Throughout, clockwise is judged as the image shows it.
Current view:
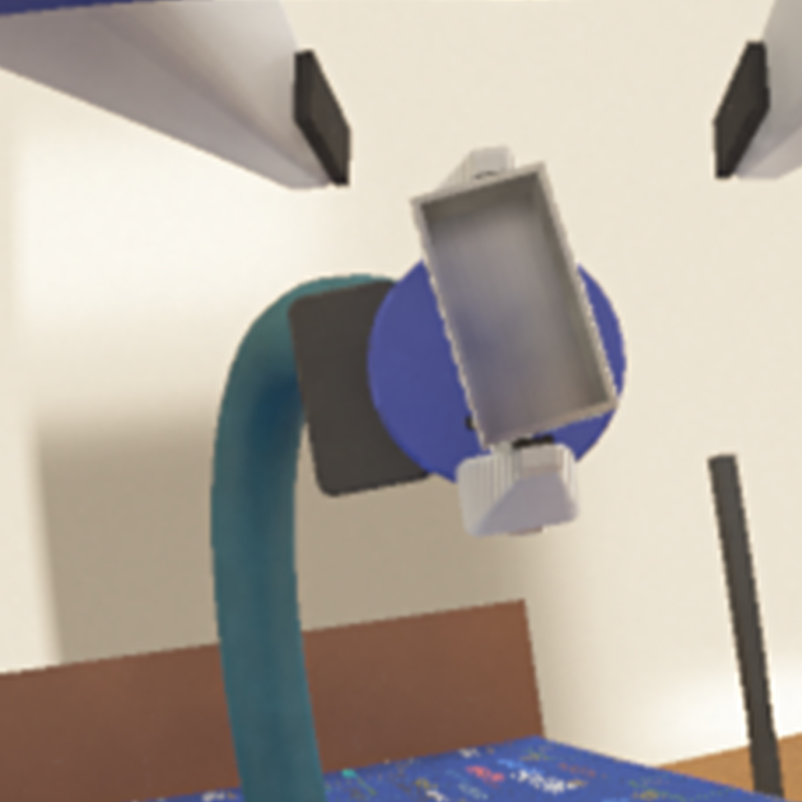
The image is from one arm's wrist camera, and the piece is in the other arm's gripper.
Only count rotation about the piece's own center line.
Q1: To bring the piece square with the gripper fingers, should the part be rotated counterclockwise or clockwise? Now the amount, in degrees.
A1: 8.1 degrees clockwise

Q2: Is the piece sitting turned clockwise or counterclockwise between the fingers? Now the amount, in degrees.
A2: 8.1 degrees counterclockwise
